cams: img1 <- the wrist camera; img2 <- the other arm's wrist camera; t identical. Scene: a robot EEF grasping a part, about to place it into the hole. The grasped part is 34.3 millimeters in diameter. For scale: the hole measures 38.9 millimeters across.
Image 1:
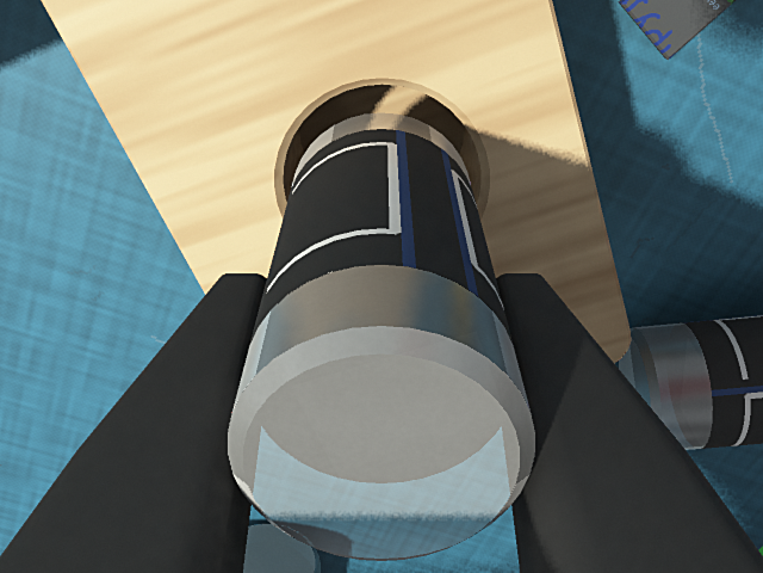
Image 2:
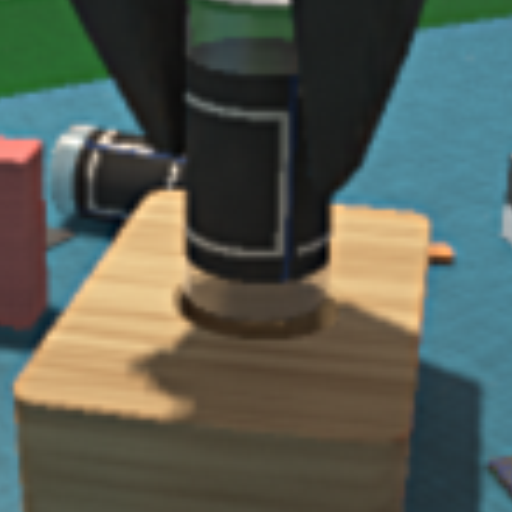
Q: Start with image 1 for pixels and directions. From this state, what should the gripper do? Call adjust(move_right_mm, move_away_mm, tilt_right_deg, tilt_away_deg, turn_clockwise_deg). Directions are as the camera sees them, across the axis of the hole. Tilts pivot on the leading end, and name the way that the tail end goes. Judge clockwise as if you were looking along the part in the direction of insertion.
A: adjust(0.1, -1.3, 0, 0, 0)
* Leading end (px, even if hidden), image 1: x=381, y=196
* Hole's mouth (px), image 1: x=382, y=186
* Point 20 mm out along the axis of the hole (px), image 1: x=382, y=231
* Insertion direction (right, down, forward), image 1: [0.00, -0.50, 0.87]
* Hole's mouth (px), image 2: x=259, y=299
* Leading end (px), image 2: x=256, y=295
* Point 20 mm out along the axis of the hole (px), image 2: x=262, y=222
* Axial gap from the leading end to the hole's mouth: 1.7 mm
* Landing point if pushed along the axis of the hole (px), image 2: x=256, y=301
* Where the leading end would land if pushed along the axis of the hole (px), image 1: x=381, y=192
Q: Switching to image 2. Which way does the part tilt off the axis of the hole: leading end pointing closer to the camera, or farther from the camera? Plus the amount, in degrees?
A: Farther, 0.3°
